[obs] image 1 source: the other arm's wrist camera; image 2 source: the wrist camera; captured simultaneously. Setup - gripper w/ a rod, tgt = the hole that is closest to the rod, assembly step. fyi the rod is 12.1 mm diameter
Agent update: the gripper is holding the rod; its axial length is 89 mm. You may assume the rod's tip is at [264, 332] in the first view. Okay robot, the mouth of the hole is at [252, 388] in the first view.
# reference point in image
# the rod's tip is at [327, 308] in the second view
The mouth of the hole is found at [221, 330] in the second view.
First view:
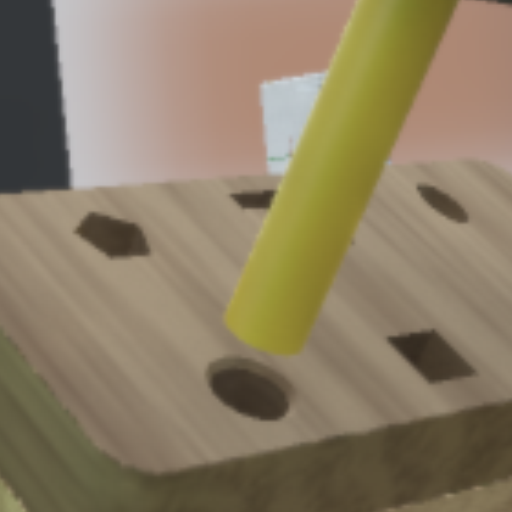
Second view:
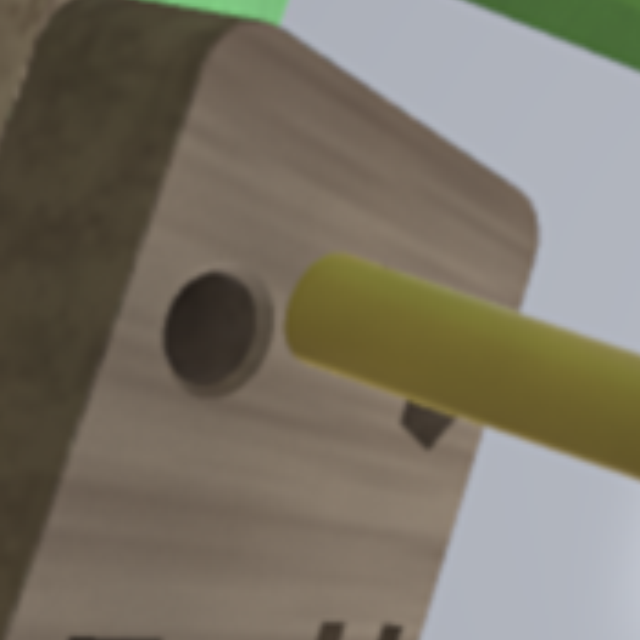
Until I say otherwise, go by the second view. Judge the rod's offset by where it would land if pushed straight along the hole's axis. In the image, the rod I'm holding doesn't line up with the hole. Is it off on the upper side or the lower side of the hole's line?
upper
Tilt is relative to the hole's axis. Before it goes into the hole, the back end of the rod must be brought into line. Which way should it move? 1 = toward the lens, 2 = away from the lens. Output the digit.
1
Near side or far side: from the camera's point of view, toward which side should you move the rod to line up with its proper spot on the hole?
Far side
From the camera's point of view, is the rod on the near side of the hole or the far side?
The near side.
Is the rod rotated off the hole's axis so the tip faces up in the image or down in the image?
Up
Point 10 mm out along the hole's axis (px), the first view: [275, 335]
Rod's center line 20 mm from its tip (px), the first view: [317, 210]
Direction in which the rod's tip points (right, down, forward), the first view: [-0.35, 0.83, 0.43]
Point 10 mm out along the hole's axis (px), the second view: [302, 349]
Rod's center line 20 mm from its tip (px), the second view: [500, 368]
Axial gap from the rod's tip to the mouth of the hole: 12.5 mm
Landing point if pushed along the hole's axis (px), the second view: [224, 285]
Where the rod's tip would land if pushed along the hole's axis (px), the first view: [235, 399]
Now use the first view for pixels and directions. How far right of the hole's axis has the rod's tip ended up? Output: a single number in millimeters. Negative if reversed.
-1.7
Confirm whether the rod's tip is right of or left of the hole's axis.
Left
